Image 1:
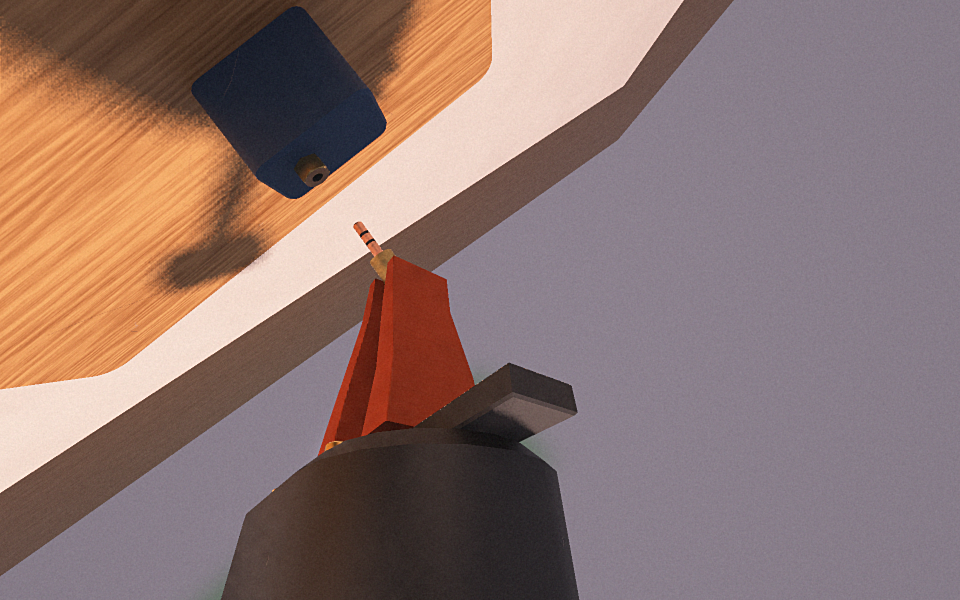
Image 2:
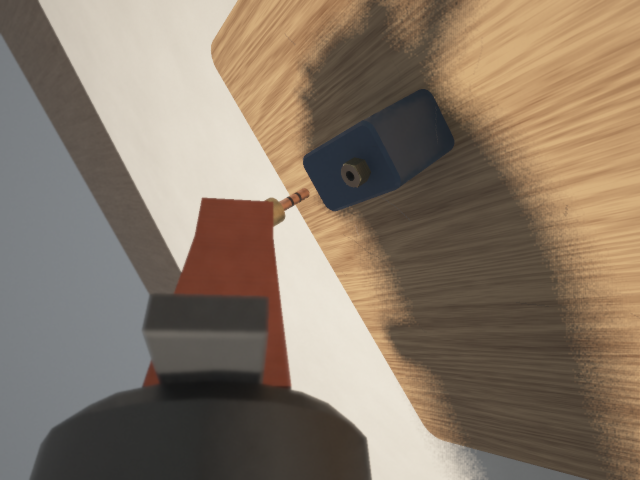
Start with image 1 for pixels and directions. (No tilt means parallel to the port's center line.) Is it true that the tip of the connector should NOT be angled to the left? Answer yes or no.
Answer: no

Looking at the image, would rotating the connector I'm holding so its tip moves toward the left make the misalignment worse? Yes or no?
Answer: No

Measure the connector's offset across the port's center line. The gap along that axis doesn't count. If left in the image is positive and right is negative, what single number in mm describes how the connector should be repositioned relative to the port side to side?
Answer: +0.8 mm

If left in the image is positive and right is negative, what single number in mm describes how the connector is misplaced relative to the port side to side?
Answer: -0.8 mm

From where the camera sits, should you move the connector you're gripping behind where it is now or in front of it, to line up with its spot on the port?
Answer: In front
